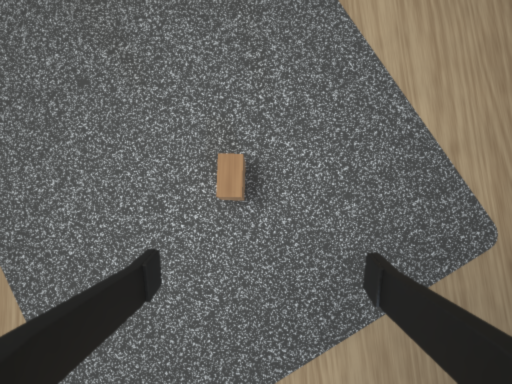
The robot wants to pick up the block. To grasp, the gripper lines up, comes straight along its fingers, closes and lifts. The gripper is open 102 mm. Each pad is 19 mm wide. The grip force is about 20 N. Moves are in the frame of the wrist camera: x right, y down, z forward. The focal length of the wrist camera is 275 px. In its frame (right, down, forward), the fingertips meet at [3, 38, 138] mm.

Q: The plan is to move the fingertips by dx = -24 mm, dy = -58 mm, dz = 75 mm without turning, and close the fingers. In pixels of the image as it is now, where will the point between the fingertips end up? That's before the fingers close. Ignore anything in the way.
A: [229, 166]

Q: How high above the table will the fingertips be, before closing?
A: 41 mm

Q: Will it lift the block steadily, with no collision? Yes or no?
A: No

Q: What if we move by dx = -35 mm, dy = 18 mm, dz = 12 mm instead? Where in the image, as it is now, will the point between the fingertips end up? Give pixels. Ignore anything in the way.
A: [196, 294]

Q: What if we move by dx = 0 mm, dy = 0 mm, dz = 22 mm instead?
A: [260, 257]

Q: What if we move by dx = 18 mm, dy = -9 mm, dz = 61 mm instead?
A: [284, 233]

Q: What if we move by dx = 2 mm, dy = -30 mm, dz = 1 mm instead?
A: [266, 207]
